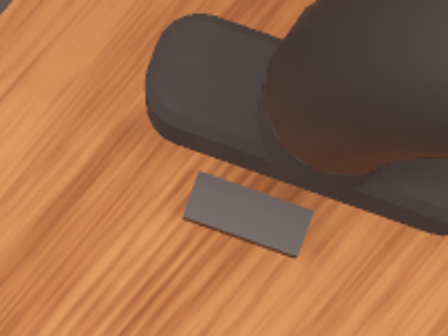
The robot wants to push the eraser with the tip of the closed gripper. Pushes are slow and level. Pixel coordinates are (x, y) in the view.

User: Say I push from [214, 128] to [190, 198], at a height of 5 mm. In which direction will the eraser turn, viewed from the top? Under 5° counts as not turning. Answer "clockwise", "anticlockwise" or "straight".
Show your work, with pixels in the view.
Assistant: In the view, it goes mostly down.
The center of mass is at [247, 215].
The push's line passes left of the center of mass.
Pushing down, left of the center of mass, turns it counterclockwise.
Answer: anticlockwise
